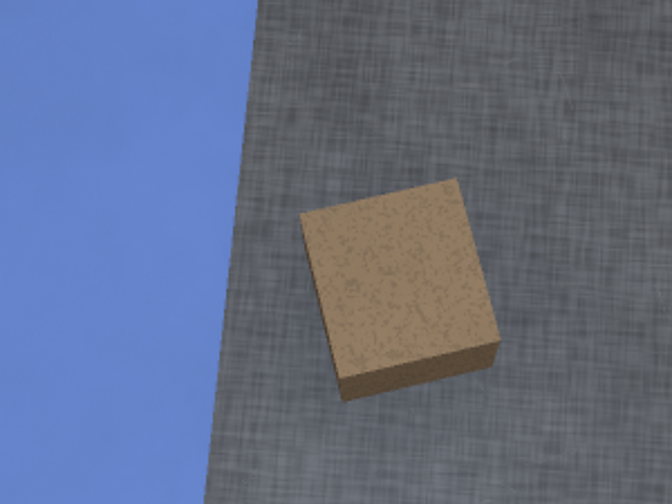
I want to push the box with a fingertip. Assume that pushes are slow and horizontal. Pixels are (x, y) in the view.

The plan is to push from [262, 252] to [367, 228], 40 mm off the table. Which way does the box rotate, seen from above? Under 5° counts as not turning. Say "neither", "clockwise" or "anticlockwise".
clockwise
